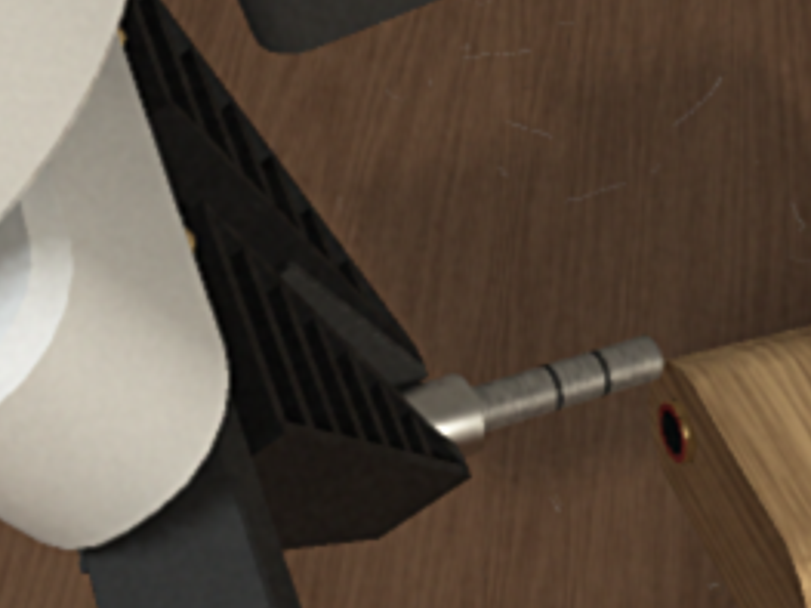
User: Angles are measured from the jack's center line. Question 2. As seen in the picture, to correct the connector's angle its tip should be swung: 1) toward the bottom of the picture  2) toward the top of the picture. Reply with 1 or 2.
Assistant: 1

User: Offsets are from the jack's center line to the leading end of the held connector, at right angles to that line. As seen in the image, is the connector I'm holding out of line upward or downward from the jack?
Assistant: upward

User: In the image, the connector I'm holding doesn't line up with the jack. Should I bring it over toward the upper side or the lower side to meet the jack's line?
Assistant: lower

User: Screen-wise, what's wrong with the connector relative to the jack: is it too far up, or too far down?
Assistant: It's too far up on the screen.

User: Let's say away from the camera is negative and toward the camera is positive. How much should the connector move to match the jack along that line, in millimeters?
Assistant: -14.3 mm

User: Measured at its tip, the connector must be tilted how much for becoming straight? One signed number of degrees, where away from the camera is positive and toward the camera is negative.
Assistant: -7°

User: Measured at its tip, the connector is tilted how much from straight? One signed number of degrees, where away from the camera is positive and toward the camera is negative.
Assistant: +7°

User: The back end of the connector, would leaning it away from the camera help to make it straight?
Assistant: Yes
